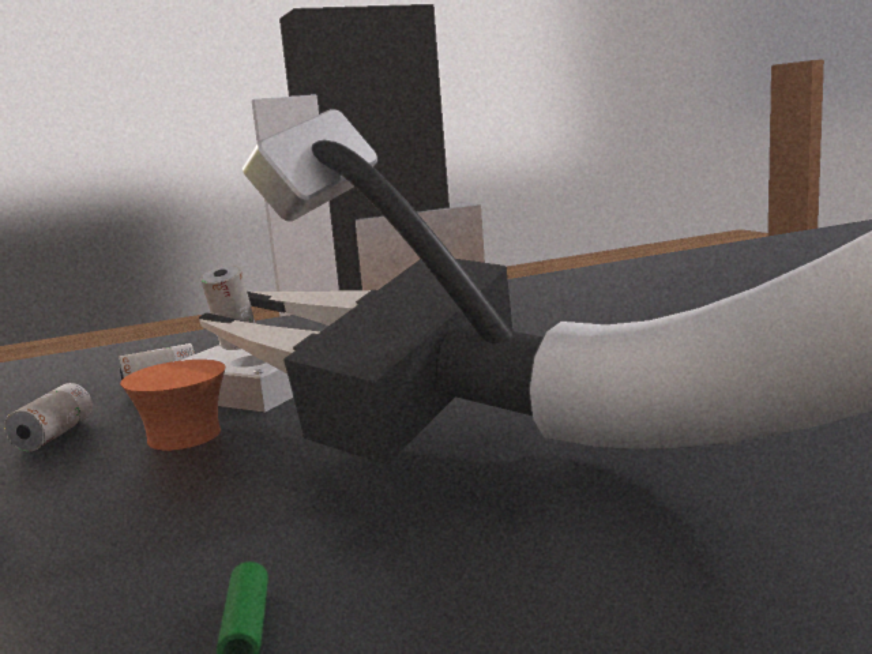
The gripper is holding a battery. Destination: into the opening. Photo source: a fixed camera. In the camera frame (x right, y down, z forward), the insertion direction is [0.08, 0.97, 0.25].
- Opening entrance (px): [251, 360]
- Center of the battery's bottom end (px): [239, 340]
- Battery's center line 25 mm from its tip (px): [230, 308]
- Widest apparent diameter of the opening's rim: 43 px
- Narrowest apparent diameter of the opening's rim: 11 px
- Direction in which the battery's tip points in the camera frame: [0.13, 0.87, 0.47]
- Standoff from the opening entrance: 13.2 mm
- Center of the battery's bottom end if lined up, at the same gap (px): [249, 341]
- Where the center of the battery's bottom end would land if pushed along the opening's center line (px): [242, 359]
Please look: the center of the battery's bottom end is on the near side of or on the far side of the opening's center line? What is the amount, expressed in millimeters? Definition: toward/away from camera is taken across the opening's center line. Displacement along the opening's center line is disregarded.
Hard to tell from this view: probably between 3.0 mm to the near side and 11.0 mm to the far side. I'd look again from closer, or from another side.
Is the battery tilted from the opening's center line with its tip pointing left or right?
Right
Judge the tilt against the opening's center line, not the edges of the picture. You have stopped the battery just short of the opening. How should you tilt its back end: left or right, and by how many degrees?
Right, 6.6°
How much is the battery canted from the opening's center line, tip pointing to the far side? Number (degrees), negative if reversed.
+12.7
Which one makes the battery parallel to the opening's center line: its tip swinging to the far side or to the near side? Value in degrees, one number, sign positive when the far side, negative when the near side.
-12.7
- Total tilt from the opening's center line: 14.3°
